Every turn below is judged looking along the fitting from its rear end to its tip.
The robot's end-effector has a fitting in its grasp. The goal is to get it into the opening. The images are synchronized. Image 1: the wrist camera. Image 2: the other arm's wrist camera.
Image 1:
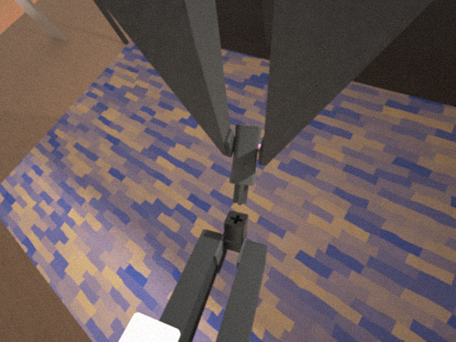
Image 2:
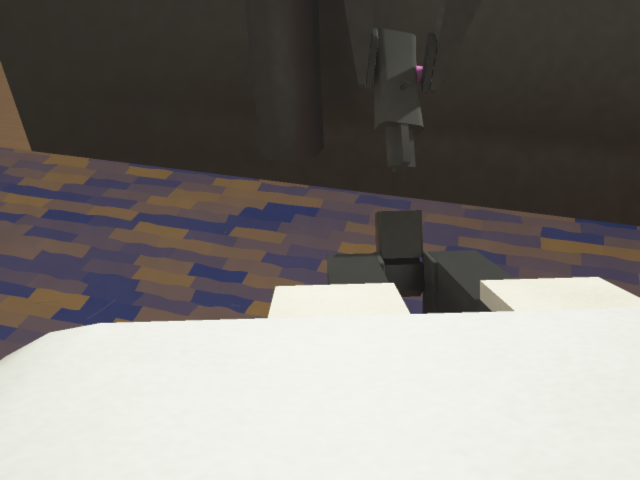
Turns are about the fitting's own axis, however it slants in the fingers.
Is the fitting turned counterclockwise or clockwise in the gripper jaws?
Counterclockwise

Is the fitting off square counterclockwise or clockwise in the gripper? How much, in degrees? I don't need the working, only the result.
16° counterclockwise
